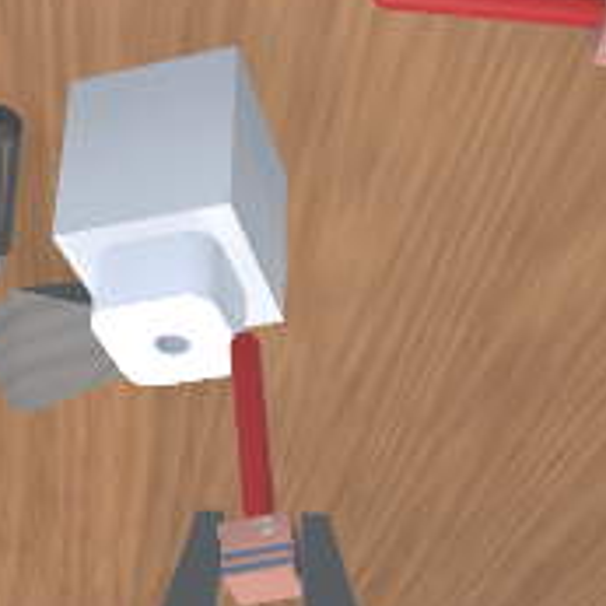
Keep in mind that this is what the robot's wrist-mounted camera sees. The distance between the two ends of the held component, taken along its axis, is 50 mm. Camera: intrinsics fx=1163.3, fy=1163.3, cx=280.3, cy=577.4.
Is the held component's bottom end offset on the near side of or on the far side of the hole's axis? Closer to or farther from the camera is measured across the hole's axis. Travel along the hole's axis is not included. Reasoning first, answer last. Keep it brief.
Leading end at (243, 334), hole at (172, 347)
Gap along the axis ≈ 0.2 mm
Pushed straight in, it lands at (243, 333)
Its miss has a component of 18.3 px to the near side
Scale that way ≈ 3.25 px/mm
Offset = 18.3 / 3.25 = 5.6 mm
=> near side
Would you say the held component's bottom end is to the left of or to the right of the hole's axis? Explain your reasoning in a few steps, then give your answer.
Leading end at (243, 334), hole at (172, 347)
Gap along the axis ≈ 0.2 mm
Pushed straight in, it lands at (243, 333)
Its miss has a component of 70.7 px right
Scale that way ≈ 5.51 px/mm
Offset = 70.7 / 5.51 = 12.8 mm
=> right
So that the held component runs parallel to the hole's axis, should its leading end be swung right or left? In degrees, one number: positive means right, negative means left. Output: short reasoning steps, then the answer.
Leading end at (243, 334)
50 mm back along its center line: (265, 587)
If it were straight, that would be at (234, 589)
The difference has a component of 30.9 px right
At about 6.15 px/mm, that's 30.9 / 6.15 = 5.0 mm
Its back end leans asin(5.0 / 50) = 6° that way, so its leading end points left
=> +6
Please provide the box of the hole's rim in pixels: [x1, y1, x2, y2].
[154, 336, 190, 357]
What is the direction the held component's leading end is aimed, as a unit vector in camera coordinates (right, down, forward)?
[-0.08, -0.91, 0.41]
